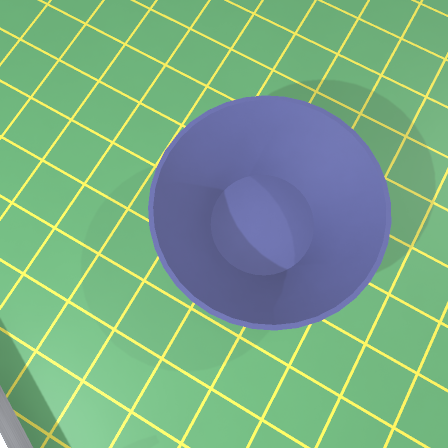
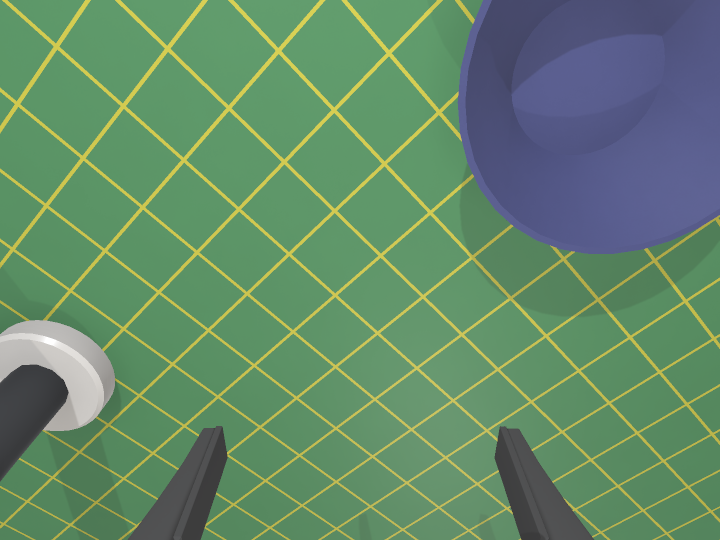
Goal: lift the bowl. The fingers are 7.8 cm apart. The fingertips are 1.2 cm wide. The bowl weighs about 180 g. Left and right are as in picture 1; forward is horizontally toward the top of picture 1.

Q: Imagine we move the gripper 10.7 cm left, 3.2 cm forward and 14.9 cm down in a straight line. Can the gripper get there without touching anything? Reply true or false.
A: true
